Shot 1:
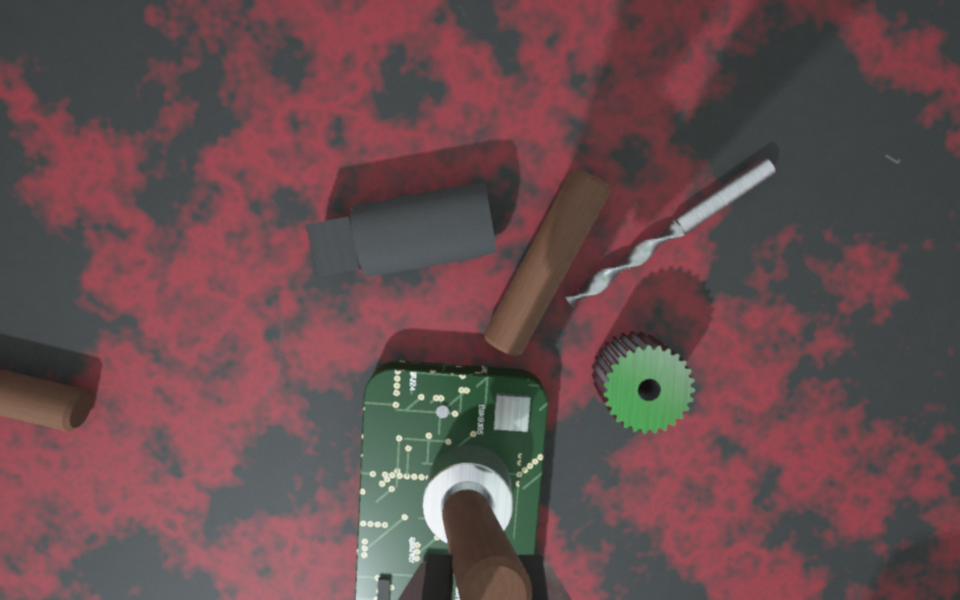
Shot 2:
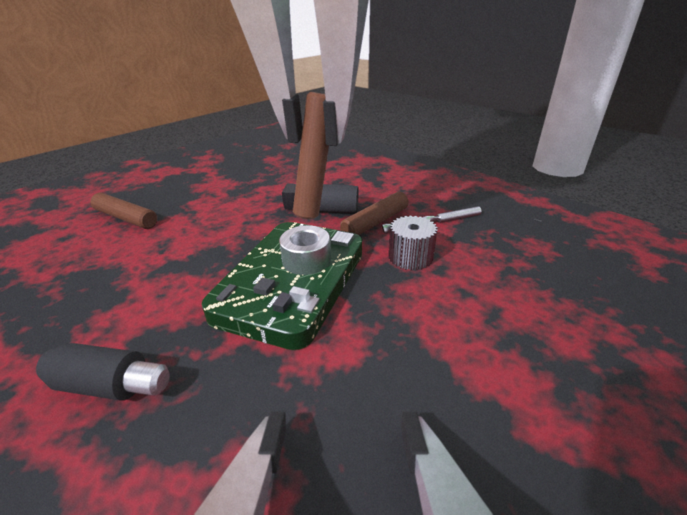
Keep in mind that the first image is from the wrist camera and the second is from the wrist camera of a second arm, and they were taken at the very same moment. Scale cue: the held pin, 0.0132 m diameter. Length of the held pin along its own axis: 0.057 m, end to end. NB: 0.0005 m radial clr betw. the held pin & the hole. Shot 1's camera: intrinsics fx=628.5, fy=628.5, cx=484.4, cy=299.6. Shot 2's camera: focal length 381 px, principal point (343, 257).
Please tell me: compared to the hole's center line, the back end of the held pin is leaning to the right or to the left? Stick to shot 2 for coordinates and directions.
Right
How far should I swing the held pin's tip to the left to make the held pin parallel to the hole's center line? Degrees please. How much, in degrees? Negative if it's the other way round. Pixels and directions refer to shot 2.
-12
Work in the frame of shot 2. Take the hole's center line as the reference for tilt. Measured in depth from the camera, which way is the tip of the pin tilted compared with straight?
Toward the camera
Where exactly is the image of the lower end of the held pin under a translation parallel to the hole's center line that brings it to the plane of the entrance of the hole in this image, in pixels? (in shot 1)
(467, 494)
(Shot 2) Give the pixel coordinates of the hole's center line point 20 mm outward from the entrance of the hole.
(301, 202)
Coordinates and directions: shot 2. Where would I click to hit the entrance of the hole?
(304, 237)
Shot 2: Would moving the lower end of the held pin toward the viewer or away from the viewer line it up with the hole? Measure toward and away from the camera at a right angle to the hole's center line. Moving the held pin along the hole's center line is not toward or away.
Toward
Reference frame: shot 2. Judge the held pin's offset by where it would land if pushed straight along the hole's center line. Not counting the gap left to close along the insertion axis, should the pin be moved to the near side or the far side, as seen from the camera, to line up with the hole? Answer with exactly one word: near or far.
near
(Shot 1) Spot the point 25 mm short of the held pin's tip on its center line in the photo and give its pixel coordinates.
(476, 541)
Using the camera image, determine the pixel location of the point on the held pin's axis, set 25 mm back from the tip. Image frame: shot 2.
(312, 166)
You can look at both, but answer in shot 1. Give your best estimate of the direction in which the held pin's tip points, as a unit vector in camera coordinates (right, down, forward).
[-0.13, 0.08, 0.99]
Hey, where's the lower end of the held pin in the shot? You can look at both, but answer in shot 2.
(305, 215)
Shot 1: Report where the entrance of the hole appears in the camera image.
(467, 506)
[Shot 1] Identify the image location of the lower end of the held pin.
(466, 513)
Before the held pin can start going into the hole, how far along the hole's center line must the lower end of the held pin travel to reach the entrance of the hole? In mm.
11.1 mm
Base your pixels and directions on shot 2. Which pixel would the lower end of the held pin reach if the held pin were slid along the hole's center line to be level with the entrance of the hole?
(307, 234)
